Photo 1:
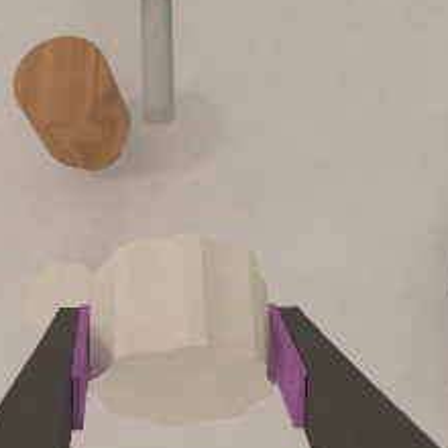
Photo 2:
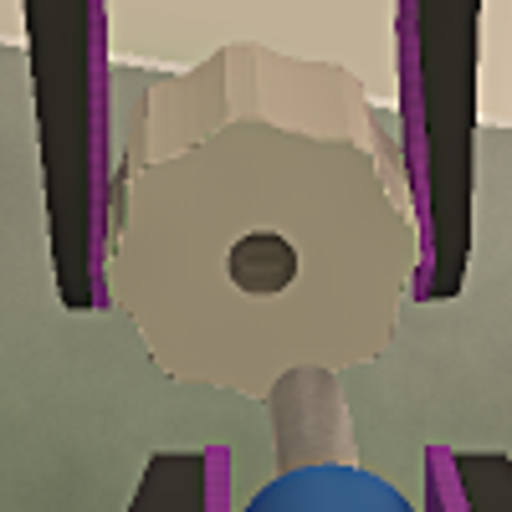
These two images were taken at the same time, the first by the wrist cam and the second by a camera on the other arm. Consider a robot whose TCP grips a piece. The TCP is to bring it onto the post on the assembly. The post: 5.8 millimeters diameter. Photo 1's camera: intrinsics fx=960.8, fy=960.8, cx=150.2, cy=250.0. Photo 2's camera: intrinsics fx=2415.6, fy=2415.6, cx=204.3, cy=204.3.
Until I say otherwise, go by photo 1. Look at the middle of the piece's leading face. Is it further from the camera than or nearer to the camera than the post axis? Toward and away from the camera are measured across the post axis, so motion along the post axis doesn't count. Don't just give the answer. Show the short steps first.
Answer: Photo 1: leading end at [178, 281], post at [158, 116]
Photo 2: leading end at [262, 263], post at [307, 402]
Let g be the gap along the axis, d the offset away from photo 1's camera, and s the offset to the right in photo 1
s ≈ 2.7 mm
In photo 1 it looks 26.0 mm out along the axis: 0.87 g + 0.5 d = 26.0
In photo 2 it looks 12.5 mm out along the axis: 0.3 g - 0.94 d + 0.15 s = 12.5
Solving: g = 31.5 mm, d = -2.8 mm
So: nearer

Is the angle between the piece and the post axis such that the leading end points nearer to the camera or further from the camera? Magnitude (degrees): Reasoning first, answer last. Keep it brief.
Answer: If it were straight, the piece would be seen about 70° from end-on
It's seen about 59° from end-on
Its back end leans 70 - 59 = 11° nearer to the camera, so its leading end points further from the camera
So: 11° further

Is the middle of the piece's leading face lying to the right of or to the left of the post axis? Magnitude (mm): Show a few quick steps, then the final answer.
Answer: Leading end at [178, 281], post at [158, 116]
Gap along the axis ≈ 31.6 mm
Pushed straight on, it lands at [173, 107]
Its miss has a component of 15.5 px to the right
Scale that way ≈ 5.81 px/mm
Offset = 15.5 / 5.81 = 2.7 mm
So: 2.7 mm right

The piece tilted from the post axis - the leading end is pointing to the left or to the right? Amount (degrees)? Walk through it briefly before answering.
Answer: Leading end at [178, 281]
10 mm back along its center line: [180, 337]
If it were straight, that would be at [179, 341]
The difference has a component of 0.7 px to the right
At about 6.5 px/mm, that's 0.7 / 6.5 = 0.1 mm
Its back end leans asin(0.1 / 10) = 1° that way, so its leading end points to the left
So: 1° left
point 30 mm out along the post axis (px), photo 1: [161, 278]
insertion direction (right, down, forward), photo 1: [-0.01, -0.93, 0.37]
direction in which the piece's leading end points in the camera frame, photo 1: [-0.02, -0.84, 0.54]
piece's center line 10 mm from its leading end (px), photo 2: [259, 217]
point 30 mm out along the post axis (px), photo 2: [292, 299]
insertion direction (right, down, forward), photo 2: [0.00, 0.22, -0.98]
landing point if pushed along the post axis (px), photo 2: [272, 366]

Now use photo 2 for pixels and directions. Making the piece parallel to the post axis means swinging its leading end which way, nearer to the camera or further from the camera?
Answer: nearer

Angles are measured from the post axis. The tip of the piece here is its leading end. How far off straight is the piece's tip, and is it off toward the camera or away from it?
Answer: 11°, away from the camera
